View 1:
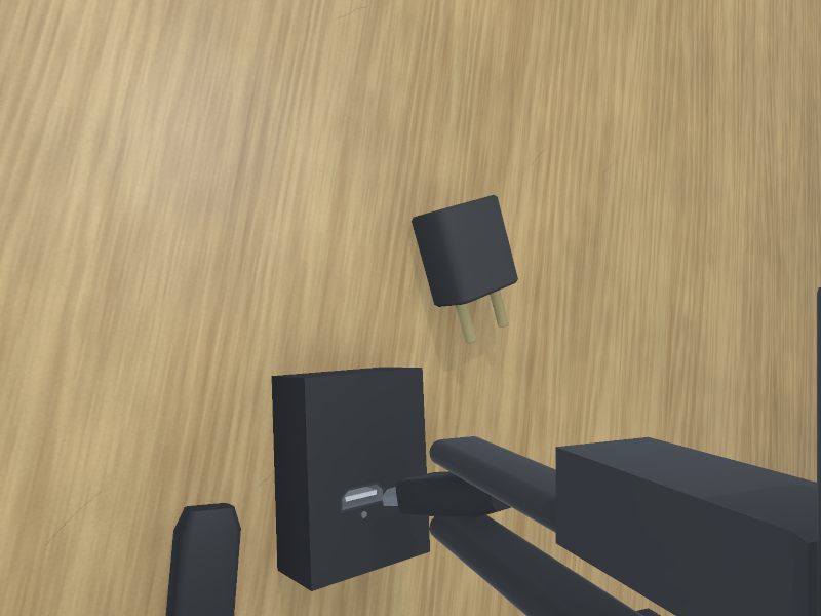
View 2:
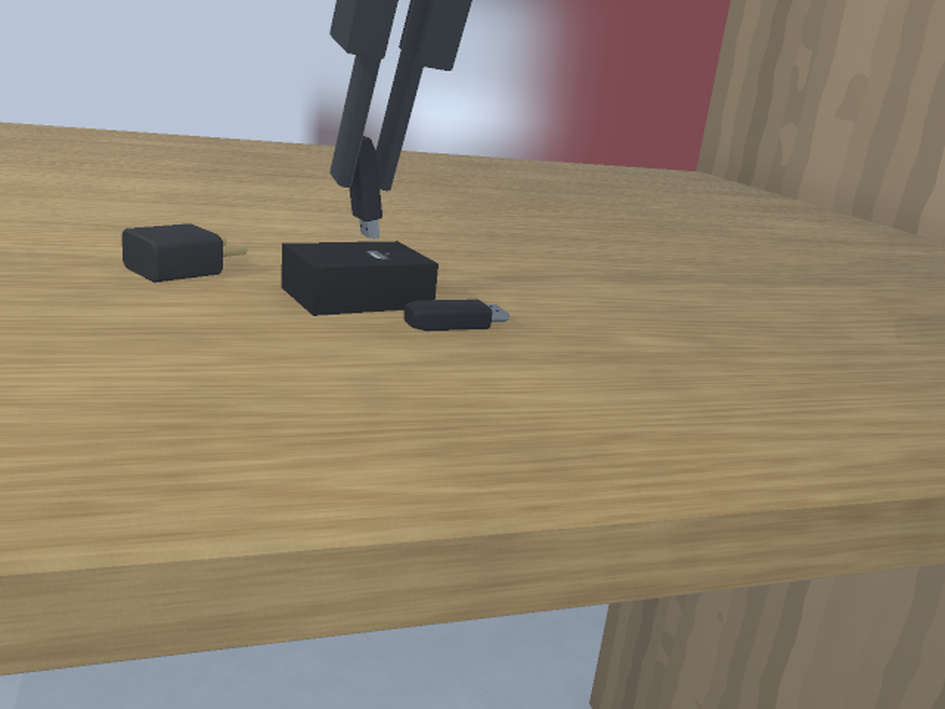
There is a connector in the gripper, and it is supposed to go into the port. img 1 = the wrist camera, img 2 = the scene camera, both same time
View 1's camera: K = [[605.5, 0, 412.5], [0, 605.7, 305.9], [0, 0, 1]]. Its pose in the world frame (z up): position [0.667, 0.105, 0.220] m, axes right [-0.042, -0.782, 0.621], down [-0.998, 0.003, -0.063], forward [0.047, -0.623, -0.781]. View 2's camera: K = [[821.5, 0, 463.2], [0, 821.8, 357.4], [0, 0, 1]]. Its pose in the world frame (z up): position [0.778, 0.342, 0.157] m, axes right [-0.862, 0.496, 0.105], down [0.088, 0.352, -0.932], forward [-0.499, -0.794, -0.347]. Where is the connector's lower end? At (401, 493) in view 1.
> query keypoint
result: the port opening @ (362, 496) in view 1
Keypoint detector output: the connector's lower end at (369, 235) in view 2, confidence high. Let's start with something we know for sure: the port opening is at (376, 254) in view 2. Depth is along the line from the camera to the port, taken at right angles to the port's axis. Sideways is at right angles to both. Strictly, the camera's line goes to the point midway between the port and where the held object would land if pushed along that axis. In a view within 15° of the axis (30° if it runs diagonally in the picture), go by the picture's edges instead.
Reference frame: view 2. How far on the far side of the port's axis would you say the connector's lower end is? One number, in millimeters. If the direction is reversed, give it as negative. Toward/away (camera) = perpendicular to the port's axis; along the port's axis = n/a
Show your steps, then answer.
View 2: tip at (369, 235), port at (376, 254)
View 1: tip at (401, 493), port at (362, 496)
Let g be the gap along the axis, d the offset away from view 2's camera, and s the offset to the right in view 2
s ≈ -4.0 mm
In view 2 it looks 8.7 mm out along the axis: 0.97 g + 0.24 d = 8.7
In view 1 it looks 10.6 mm out along the axis: 0.59 g + 0.81 d = 10.6
Solving: g = 7.0 mm, d = 8.0 mm
Final answer: +8.0

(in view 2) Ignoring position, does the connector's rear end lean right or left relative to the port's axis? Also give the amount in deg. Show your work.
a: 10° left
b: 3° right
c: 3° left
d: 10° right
Tip at (369, 235)
30 mm back along its center line: (362, 171)
If it were straight, that would be at (373, 170)
The difference has a component of 11.1 px left
At about 2.23 px/mm, that's 11.1 / 2.23 = 5.0 mm
Its rear end leans asin(5.0 / 30) = 10° that way, so its tip points right
Final answer: a

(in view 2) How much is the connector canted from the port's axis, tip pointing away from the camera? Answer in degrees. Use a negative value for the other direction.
+4

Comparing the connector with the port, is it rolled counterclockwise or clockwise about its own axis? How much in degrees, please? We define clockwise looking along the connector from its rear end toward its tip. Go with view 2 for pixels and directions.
0°

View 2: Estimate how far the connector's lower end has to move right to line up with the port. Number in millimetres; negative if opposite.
+4.0
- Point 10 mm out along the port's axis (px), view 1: (382, 502)
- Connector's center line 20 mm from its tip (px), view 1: (443, 492)
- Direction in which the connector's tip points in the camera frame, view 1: [-0.60, 0.24, 0.76]
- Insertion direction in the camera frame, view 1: [-0.62, 0.06, 0.78]
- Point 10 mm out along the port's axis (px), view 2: (378, 233)
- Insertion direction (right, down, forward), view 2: [-0.11, 0.93, 0.35]
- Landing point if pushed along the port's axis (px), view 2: (368, 250)
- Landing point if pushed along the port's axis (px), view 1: (387, 489)
